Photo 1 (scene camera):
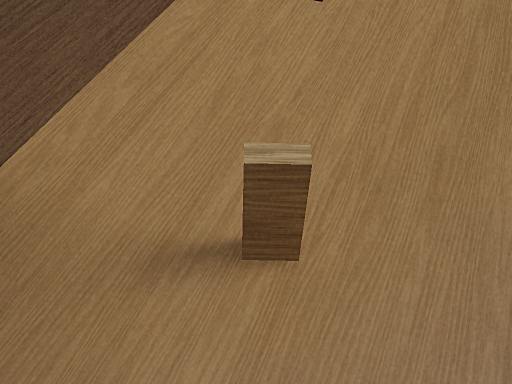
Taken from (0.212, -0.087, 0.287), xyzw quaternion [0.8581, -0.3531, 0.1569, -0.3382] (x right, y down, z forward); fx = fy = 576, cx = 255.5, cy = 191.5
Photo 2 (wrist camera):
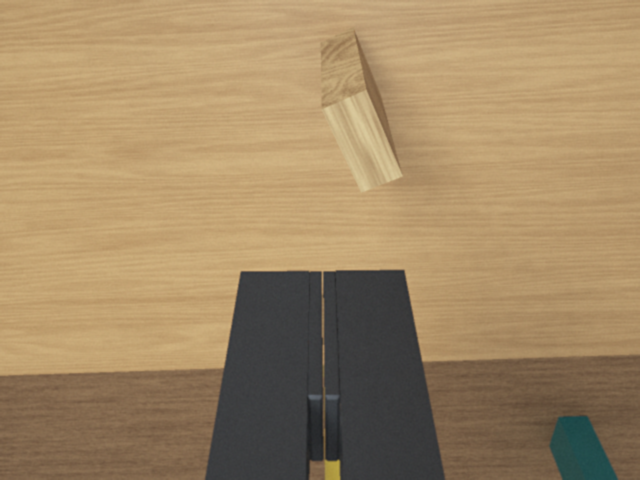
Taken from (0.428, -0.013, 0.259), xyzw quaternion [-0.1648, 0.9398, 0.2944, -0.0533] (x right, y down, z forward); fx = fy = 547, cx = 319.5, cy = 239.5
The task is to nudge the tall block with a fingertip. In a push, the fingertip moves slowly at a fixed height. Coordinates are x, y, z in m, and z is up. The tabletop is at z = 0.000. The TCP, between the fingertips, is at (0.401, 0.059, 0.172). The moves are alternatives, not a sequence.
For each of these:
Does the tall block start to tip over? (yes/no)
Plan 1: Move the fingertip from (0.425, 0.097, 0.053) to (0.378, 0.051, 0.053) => yes
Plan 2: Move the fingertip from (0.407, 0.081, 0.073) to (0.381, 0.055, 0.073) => yes
